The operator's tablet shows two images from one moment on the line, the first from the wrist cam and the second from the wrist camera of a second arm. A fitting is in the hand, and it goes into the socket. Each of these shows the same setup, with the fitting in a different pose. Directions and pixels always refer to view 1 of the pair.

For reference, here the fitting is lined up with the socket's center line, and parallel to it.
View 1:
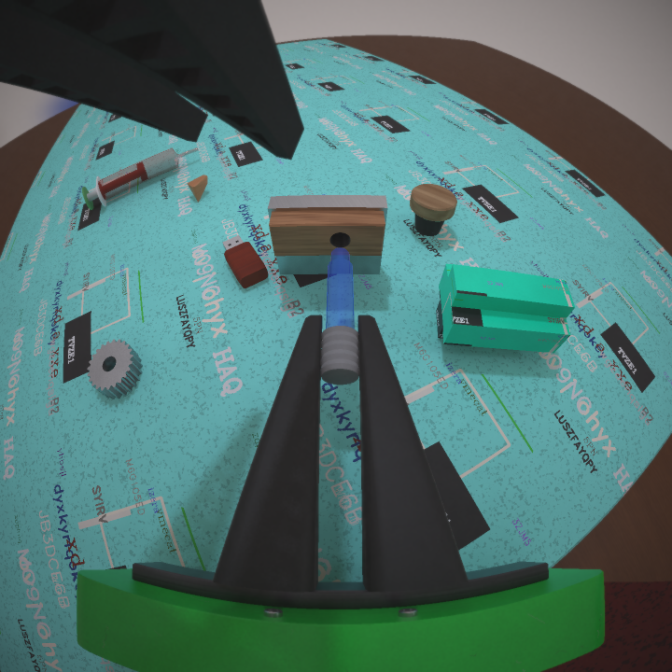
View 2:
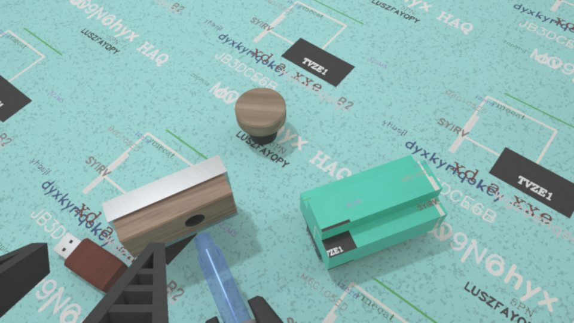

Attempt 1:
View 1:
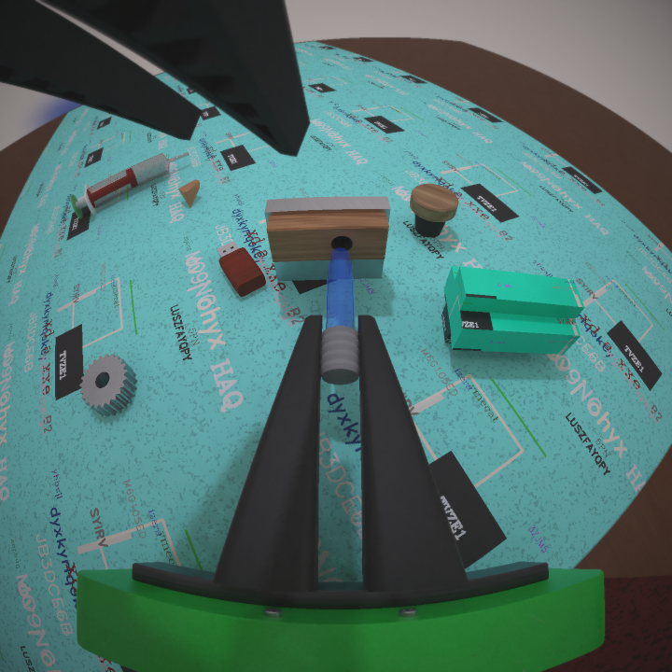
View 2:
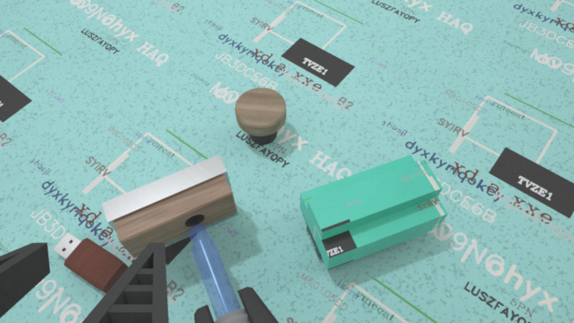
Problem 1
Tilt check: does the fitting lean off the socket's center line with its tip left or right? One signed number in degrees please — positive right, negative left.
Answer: +2
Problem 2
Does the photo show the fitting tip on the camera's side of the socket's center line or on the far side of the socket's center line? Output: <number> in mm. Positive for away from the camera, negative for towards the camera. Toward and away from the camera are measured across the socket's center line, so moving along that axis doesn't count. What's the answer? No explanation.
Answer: +4.1
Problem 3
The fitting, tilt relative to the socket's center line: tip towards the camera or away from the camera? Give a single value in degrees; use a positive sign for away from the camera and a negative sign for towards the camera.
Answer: 0

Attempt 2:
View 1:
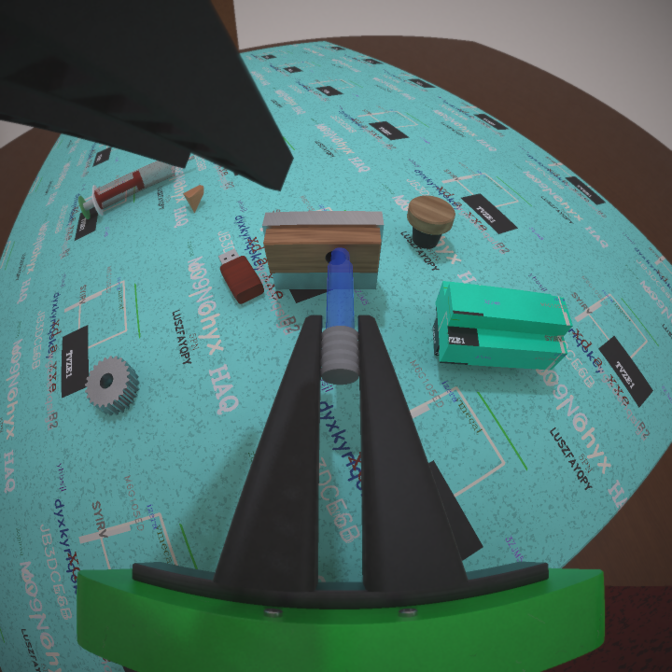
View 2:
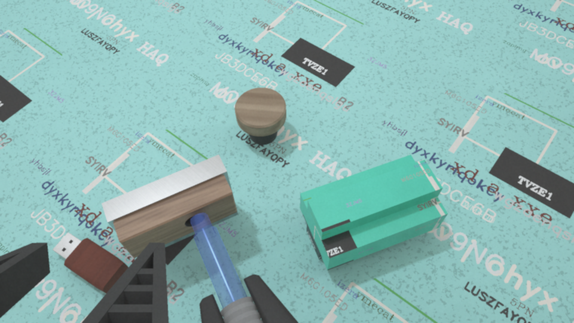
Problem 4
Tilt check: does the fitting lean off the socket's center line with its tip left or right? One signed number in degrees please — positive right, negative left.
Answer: 0
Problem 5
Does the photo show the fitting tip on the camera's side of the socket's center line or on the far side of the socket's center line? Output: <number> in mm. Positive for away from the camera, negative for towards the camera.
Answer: -4.5
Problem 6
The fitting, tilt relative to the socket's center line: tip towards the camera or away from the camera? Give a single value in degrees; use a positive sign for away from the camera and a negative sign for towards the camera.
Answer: 0

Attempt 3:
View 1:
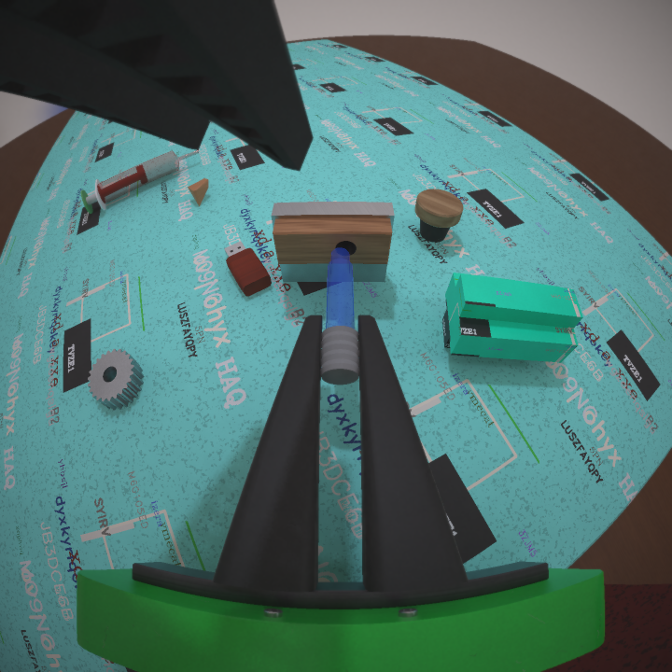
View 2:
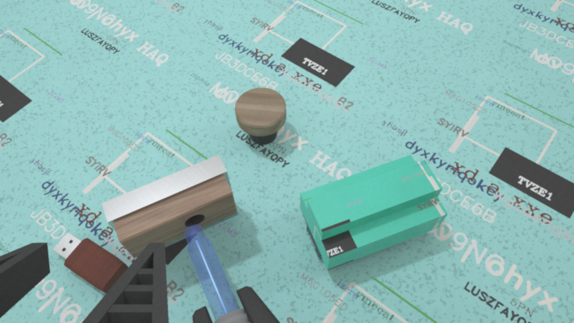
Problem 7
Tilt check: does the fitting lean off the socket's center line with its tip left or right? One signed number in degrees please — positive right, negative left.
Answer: 0
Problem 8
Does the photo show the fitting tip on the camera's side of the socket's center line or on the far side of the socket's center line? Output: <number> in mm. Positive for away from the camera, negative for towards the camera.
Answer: 0.0
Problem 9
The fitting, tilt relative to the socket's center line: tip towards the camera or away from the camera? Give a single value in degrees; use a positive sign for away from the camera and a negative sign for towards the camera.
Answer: 0

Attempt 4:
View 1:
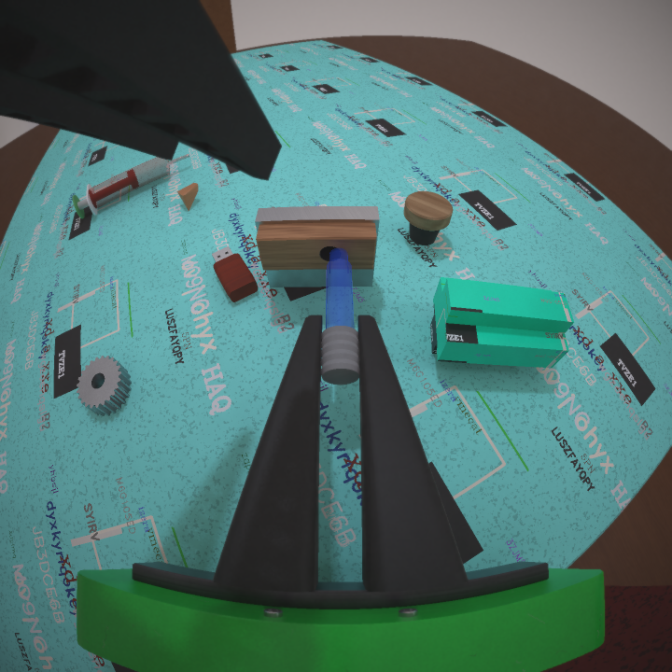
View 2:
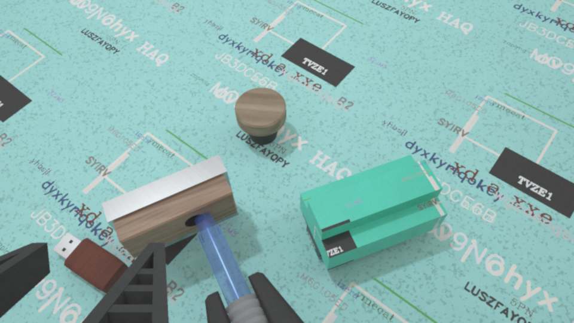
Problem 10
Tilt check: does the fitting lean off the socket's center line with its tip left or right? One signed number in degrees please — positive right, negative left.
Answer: -1
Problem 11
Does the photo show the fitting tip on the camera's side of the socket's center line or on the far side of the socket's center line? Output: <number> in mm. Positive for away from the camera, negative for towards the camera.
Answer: -0.2
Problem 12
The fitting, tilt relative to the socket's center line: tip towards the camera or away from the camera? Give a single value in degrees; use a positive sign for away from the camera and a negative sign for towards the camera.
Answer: 0
